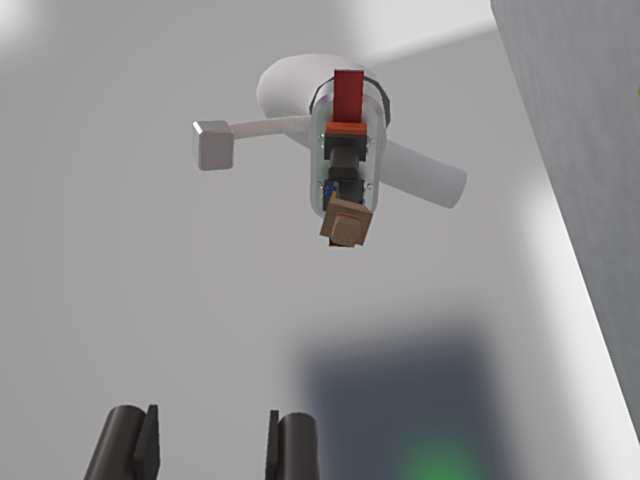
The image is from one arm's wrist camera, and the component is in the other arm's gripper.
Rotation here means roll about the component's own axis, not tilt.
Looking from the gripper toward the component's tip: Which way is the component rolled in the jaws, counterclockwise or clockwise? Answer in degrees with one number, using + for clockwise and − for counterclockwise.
-13.1

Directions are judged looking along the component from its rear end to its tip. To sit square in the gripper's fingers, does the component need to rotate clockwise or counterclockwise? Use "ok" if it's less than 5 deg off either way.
clockwise

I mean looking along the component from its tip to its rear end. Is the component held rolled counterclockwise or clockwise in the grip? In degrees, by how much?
clockwise, 13.1 deg

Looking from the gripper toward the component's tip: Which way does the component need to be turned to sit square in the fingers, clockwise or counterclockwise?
clockwise
